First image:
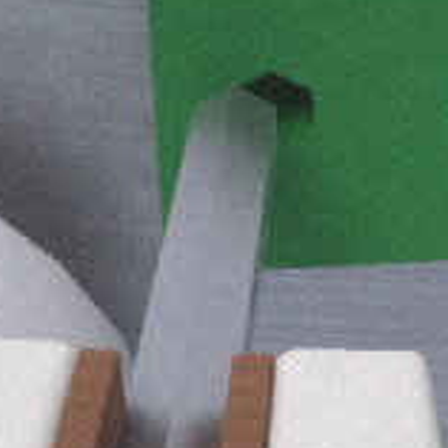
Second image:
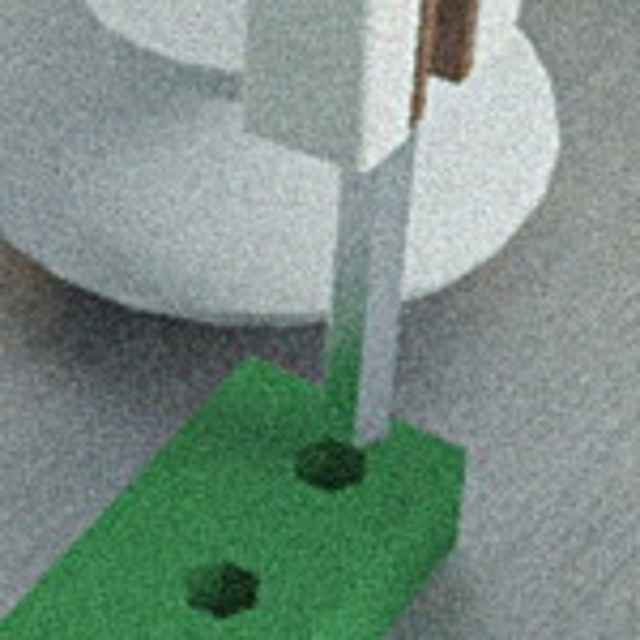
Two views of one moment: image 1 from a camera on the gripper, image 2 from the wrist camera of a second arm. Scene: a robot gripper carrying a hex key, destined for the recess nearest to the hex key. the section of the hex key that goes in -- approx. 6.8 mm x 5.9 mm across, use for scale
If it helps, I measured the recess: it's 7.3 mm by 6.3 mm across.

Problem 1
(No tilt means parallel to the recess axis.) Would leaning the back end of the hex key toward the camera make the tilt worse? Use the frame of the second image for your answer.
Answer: No
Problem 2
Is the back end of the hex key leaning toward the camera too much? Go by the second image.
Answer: No
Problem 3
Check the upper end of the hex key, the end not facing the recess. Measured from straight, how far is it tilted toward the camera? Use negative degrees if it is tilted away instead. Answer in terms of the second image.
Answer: -6°
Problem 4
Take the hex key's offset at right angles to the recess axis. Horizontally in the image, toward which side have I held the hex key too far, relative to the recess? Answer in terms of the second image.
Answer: The right.
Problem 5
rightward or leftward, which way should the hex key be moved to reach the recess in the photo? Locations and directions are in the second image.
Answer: leftward
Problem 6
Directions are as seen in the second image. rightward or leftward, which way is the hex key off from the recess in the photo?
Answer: rightward
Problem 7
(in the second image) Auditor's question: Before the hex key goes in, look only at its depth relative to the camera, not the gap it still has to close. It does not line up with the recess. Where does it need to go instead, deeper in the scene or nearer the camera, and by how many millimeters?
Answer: Nearer the camera, 2 mm
